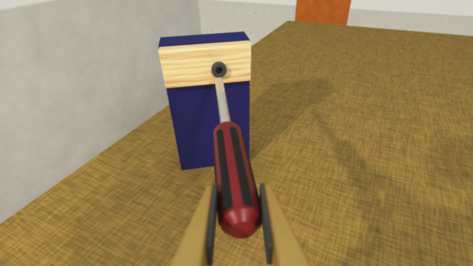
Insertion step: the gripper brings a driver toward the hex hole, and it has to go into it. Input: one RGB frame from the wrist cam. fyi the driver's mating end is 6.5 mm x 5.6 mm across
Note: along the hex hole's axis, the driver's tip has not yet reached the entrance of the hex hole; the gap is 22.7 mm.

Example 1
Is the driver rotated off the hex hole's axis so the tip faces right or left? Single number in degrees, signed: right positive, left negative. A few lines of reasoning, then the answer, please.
Tip at [218, 80]
50 mm back along its center line: [223, 109]
If it were straight, that would be at [227, 111]
The difference has a component of 2.9 px left
At about 1.54 px/mm, that's 2.9 / 1.54 = 1.9 mm
Its back end leans asin(1.9 / 50) = 2° that way, so its tip points right
Final answer: +2

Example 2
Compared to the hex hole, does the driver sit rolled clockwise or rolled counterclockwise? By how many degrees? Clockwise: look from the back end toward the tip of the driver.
Hard to tell from this view: probably between 20 degrees clockwise and 14 degrees counterclockwise. A closer look or another angle would help.

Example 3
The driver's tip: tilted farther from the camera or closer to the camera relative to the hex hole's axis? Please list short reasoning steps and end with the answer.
If it were straight, the driver would be seen about 24° from end-on
It's seen about 22° from end-on
Its back end leans 24 - 22 = 2° closer to the camera, so its tip points farther from the camera
Final answer: Farther

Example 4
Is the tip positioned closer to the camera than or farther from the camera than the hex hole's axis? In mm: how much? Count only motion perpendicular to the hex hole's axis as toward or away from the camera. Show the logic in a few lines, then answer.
Tip at [218, 80], hex hole at [219, 70]
Gap along the axis ≈ 22.7 mm
Pushed straight in, it lands at [216, 70]
Its miss has a component of 1.7 px closer to the camera
Scale that way ≈ 1.1 px/mm
Offset = 1.7 / 1.1 = 1.5 mm
Final answer: Closer, 1.5 mm

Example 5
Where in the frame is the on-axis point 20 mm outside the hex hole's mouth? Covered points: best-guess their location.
[222, 80]
